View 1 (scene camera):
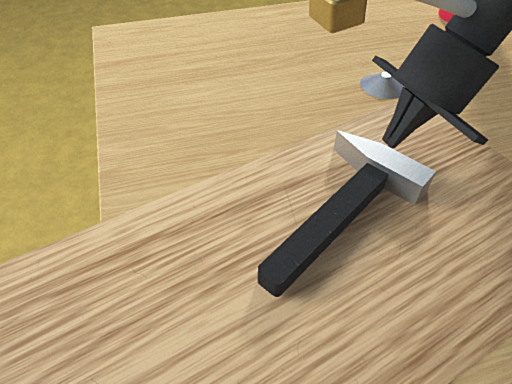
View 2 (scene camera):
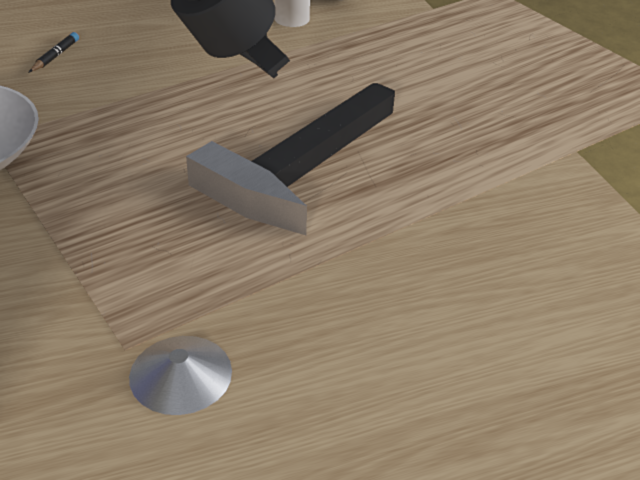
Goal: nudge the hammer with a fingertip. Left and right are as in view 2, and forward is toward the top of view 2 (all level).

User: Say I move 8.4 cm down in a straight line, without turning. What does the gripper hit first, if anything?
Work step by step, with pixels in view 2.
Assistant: Path of the gripper's tip: (272, 73) to (272, 154)
Height above the table: 9.7 cm to 1.3 cm
After 7.2 cm, a finger hits the hammer at (272, 147).
Answer: The hammer
